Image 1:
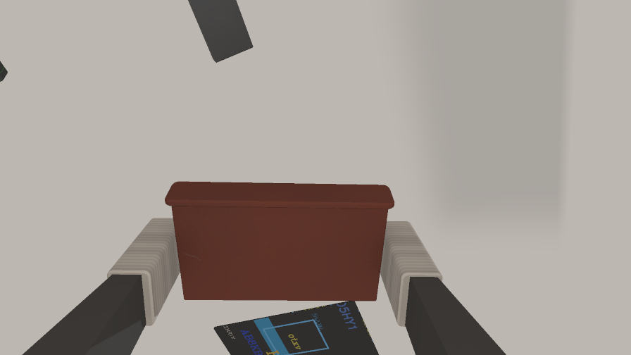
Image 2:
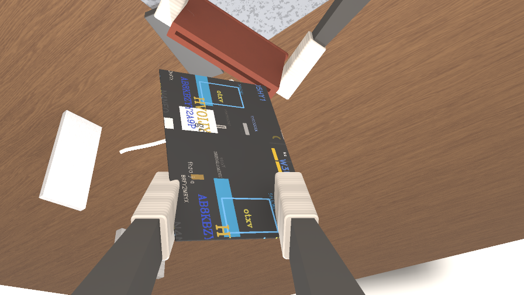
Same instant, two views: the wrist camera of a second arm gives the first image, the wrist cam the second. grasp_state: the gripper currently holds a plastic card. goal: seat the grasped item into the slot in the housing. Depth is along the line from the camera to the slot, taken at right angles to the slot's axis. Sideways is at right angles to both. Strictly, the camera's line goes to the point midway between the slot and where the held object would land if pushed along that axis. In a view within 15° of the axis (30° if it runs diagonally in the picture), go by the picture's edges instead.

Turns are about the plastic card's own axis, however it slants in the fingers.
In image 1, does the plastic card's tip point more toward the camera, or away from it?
Toward
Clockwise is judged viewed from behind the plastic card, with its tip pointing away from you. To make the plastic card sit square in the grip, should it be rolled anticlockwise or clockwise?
Anticlockwise
